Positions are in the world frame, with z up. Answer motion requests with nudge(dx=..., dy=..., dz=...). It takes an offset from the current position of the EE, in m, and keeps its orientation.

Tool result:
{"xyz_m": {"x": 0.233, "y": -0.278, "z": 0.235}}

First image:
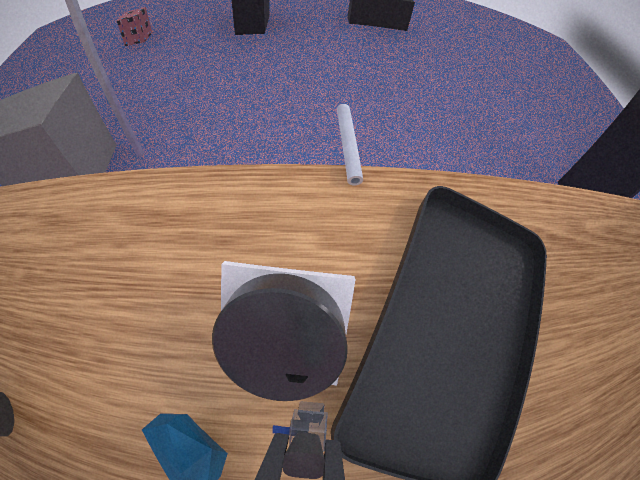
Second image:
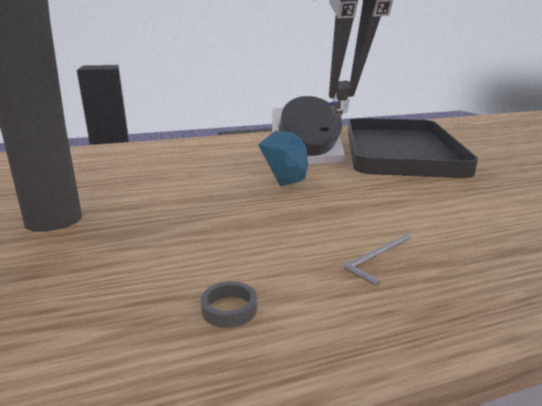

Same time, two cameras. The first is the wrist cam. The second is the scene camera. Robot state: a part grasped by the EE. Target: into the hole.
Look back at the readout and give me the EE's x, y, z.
{"x": 0.233, "y": -0.278, "z": 0.235}
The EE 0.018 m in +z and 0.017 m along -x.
nudge(dx=-0.017, dy=0.000, dz=0.018)
